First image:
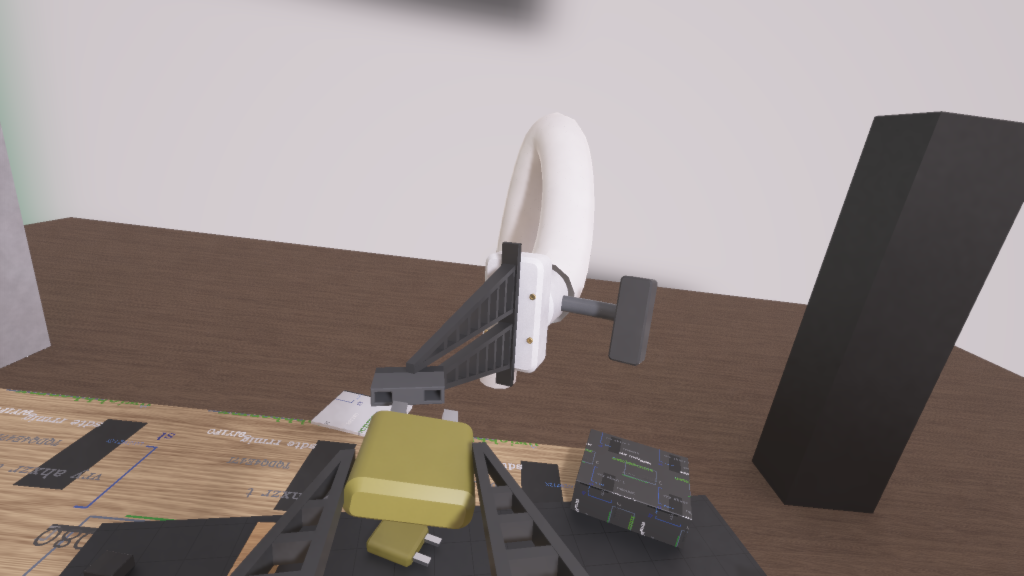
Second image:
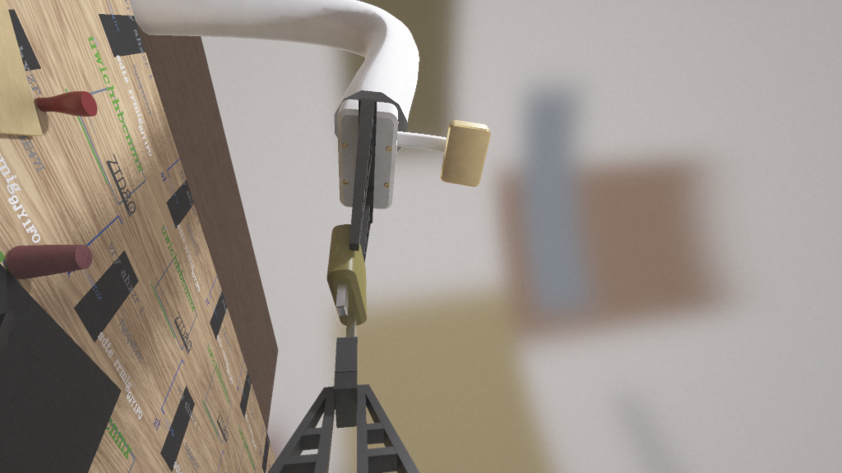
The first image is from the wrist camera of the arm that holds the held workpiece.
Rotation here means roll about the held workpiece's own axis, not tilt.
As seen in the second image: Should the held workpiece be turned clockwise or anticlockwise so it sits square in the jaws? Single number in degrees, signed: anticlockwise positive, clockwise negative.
-11
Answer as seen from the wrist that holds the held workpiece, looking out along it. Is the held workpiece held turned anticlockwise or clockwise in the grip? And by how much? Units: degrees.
clockwise, 11°
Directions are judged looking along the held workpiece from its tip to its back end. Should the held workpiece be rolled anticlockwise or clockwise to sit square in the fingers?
clockwise
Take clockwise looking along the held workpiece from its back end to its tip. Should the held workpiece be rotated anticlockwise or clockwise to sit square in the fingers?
anticlockwise
